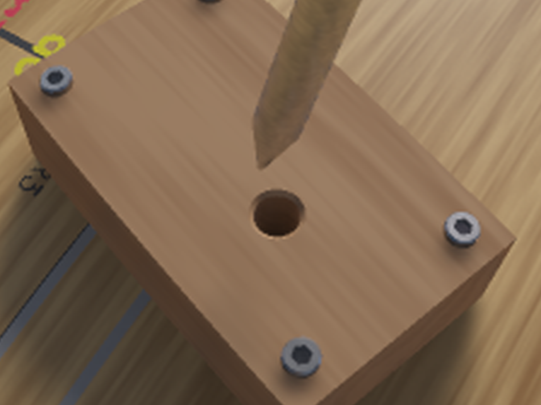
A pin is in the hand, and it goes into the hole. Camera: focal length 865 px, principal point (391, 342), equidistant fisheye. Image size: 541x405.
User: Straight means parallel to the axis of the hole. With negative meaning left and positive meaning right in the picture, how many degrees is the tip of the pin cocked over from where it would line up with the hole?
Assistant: -11.1°
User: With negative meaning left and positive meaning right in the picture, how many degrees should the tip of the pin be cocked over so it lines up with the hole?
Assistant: 11.1°
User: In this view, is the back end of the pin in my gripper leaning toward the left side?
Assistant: No
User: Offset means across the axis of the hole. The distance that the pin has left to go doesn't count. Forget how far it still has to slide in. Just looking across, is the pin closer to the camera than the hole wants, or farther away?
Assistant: farther away
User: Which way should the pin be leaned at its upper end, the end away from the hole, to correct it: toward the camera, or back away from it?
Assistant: Toward the camera
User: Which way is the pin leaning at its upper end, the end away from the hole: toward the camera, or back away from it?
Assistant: Back away from it
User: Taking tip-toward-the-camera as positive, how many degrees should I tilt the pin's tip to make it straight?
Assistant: -2.1 degrees
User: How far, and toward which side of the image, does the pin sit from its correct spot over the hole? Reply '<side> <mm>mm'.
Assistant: left 2.4mm
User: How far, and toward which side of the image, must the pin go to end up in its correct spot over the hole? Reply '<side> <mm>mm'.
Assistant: right 2.4mm
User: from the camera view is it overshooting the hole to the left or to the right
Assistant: to the left
